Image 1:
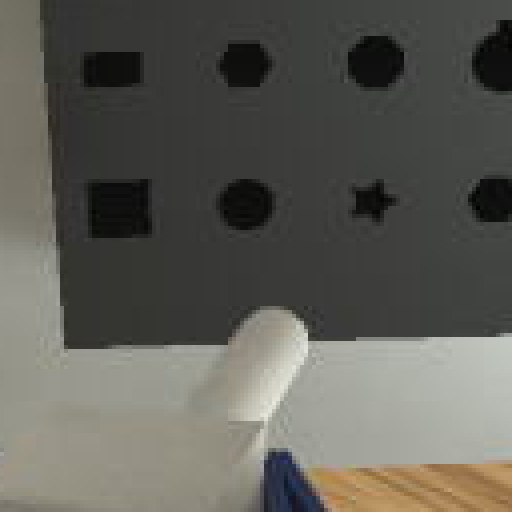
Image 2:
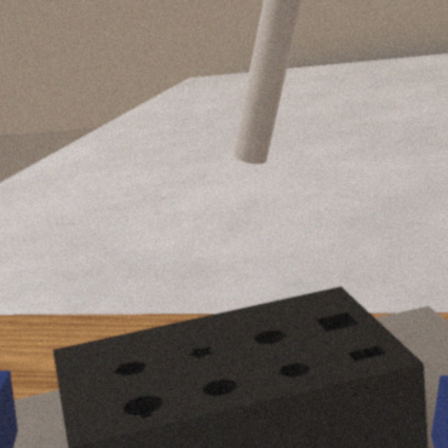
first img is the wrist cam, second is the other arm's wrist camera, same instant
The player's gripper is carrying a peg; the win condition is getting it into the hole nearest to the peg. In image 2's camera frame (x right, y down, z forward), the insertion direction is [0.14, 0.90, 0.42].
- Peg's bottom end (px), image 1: (274, 340)
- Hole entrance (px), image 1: (246, 204)
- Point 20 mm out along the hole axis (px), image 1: (255, 253)
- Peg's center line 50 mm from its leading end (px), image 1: (176, 484)
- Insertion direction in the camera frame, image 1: [0.01, -0.52, 0.85]
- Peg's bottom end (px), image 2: (250, 157)
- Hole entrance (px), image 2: (269, 336)
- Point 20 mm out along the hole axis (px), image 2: (262, 275)
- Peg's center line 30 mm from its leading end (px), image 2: (272, 47)
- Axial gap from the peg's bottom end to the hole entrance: 56 mm
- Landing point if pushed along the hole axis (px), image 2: (273, 341)
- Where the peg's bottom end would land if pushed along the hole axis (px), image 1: (246, 183)
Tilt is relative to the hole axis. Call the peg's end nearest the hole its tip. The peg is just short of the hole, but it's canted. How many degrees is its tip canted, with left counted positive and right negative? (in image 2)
+18°
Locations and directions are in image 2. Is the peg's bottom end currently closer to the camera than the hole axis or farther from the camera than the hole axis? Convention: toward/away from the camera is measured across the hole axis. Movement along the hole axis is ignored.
Closer
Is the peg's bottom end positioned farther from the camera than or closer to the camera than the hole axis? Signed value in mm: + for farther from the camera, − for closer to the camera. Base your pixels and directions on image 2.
-4
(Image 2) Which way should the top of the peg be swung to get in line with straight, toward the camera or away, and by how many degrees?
Away from the camera, 7°
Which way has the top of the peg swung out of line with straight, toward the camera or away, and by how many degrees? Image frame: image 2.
Toward the camera, 7°
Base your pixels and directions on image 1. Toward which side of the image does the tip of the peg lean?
Right
